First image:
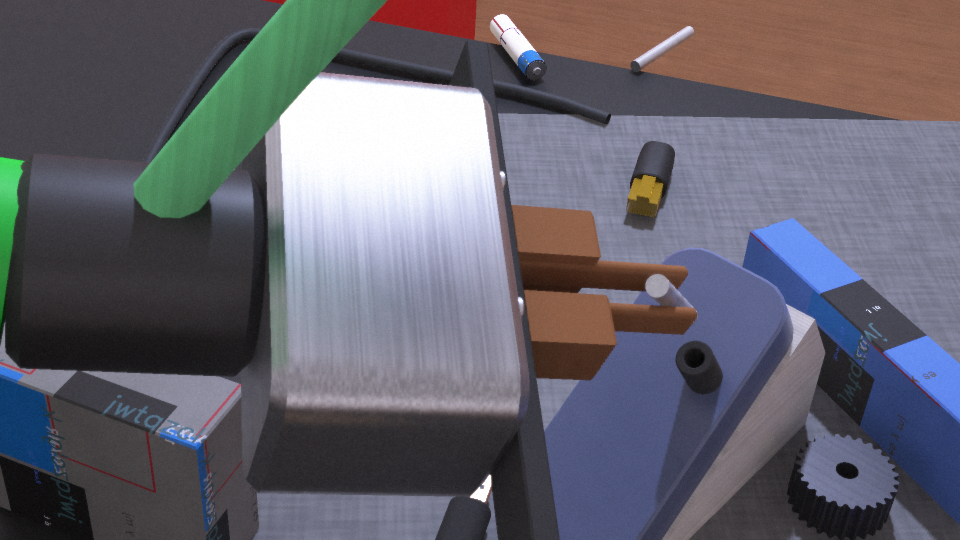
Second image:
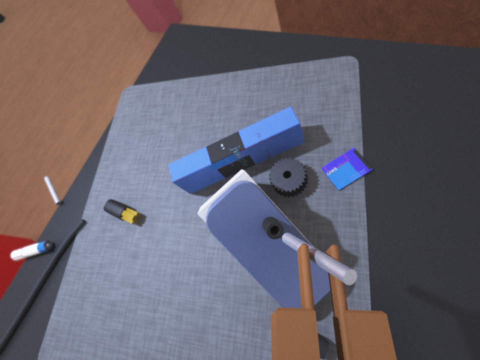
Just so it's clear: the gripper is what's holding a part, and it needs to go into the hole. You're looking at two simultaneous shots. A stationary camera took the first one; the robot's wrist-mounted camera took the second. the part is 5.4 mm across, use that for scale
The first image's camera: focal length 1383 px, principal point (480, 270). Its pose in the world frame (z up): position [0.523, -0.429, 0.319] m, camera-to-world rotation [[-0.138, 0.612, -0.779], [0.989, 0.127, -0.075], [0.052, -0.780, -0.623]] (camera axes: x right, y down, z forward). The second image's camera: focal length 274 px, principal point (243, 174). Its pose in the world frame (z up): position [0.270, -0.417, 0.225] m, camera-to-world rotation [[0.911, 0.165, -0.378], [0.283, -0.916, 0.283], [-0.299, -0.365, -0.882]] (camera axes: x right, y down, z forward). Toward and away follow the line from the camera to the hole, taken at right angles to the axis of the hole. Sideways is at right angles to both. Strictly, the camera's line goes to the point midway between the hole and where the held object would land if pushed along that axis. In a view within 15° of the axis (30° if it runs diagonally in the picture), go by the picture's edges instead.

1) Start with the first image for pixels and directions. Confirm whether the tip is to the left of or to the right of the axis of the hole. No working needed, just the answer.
right
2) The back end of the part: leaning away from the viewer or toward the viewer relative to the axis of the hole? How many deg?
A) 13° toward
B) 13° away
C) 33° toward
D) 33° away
A
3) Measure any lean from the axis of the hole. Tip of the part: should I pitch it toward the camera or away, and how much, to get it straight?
Toward, 13°
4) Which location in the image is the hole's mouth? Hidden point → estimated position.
(694, 357)
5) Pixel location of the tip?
(687, 316)
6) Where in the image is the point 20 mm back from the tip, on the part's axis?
(675, 303)
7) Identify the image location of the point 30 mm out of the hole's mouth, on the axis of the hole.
(672, 317)
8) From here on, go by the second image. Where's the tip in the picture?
(287, 238)
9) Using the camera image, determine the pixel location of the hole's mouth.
(275, 230)
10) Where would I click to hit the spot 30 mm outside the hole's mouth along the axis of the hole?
(287, 246)
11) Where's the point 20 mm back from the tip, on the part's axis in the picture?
(308, 251)
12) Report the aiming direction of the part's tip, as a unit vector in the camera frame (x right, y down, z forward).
[-0.32, -0.07, 0.95]
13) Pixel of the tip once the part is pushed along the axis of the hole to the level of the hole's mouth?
(275, 224)
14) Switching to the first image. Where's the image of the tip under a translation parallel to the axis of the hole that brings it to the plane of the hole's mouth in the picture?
(707, 354)
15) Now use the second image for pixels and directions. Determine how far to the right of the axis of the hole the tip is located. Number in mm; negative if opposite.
0.2
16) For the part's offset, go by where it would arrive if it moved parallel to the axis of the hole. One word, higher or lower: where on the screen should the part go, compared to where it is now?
lower
